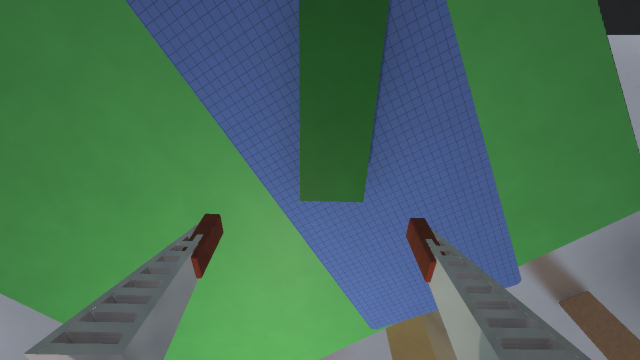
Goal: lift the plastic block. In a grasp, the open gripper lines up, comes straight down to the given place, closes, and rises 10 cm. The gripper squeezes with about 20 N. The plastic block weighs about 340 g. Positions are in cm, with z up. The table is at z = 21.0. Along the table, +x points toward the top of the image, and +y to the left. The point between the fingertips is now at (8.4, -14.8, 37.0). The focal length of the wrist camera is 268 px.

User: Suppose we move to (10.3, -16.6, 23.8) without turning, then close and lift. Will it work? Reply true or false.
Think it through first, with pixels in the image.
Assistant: Open fingertips: (287, 113) and (388, 115)
Their height above the table: 2.8 cm
Way in: clear.
The fingers overlap it by 0.6 cm from their tips.
Width at the pads: 6.4 cm
Once gripped, the pads press on it head-on.
Weight: about 340 g
Center of mass: (335, 113), 0.2 cm horizontally from the middle of where it's gripped
The pads can hold that.
Answer: true
